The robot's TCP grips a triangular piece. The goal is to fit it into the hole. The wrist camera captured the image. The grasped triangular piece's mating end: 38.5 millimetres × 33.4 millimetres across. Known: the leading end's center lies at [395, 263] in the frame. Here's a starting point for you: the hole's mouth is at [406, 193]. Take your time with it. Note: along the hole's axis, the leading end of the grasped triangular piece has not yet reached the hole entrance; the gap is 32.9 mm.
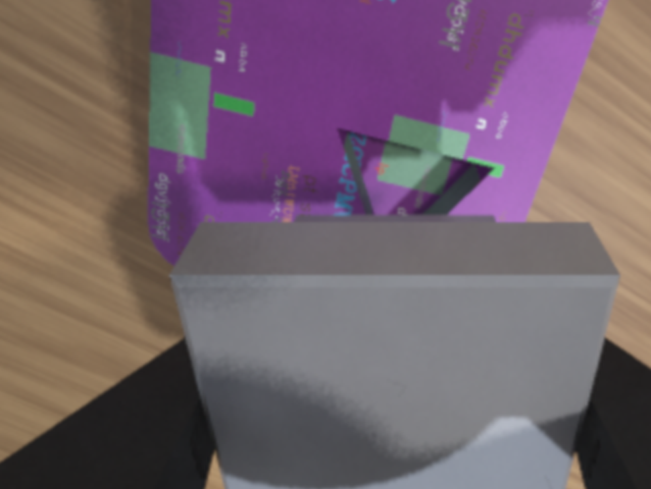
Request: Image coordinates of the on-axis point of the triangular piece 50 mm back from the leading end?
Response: [395, 430]
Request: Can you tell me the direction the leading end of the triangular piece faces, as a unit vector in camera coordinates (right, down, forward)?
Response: [0.00, -0.62, 0.79]
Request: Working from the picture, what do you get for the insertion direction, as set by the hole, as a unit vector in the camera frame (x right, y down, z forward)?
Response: [0.00, -0.57, 0.82]
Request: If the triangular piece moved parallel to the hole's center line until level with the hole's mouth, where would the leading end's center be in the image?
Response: [395, 208]
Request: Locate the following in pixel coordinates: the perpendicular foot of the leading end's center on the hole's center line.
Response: [407, 246]
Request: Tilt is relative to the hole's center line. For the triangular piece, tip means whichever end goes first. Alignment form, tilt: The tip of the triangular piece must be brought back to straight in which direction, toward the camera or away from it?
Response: The tip must be brought back 4° away from the camera.
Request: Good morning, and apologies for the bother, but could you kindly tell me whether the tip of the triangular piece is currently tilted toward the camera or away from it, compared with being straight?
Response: Toward
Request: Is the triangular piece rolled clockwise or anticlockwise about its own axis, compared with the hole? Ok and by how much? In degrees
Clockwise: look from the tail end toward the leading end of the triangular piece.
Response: Anticlockwise, 14 degrees
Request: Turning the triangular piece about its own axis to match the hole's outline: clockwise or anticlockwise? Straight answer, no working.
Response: Clockwise
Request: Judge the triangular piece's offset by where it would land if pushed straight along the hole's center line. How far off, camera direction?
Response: 3.7 mm too far from the camera.
